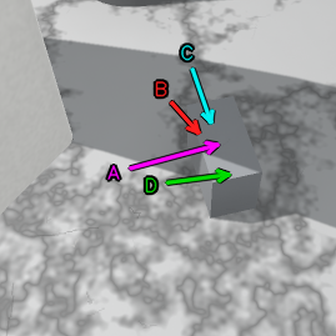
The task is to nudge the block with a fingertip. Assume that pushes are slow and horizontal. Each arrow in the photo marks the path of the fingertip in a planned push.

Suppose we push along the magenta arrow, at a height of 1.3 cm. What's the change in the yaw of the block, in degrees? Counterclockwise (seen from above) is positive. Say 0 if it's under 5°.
-46
